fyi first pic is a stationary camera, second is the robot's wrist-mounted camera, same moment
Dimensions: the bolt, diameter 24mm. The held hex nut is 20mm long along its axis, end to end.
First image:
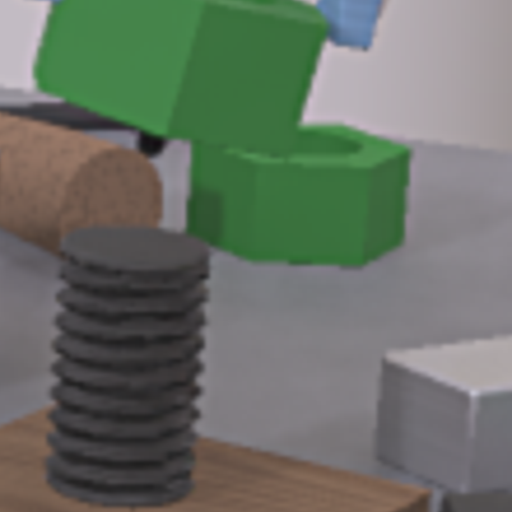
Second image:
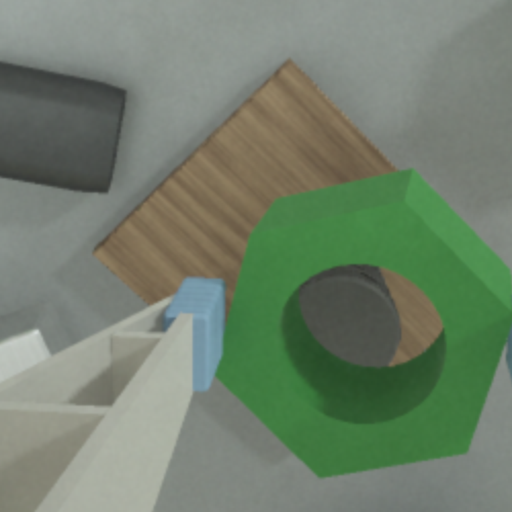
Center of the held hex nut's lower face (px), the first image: (158, 112)
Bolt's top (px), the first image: (136, 242)
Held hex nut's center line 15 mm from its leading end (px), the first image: (187, 15)
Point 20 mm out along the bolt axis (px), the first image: (145, 114)
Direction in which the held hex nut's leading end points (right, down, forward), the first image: [-0.27, 0.95, 0.18]
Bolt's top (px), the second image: (339, 336)
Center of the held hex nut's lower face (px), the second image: (373, 296)
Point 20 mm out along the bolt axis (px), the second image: (350, 382)
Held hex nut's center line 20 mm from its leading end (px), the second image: (360, 344)
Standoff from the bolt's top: 24 mm
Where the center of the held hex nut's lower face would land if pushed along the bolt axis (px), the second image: (357, 250)
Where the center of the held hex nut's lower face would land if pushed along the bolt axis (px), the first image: (147, 270)
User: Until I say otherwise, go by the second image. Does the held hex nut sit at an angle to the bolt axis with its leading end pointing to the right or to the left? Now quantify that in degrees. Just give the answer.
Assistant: Right, 12°
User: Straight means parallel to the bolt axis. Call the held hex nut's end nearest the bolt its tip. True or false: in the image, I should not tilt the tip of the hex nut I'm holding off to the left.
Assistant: False
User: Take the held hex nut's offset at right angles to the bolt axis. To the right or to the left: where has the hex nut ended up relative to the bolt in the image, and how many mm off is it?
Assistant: To the right, 8 mm
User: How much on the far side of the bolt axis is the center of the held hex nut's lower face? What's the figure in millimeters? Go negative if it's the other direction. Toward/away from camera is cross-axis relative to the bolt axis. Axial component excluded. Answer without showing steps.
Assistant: -15
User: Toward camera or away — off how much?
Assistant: 15 mm toward the camera.
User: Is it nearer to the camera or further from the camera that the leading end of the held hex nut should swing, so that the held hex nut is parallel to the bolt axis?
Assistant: Nearer
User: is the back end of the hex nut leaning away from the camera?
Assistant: no
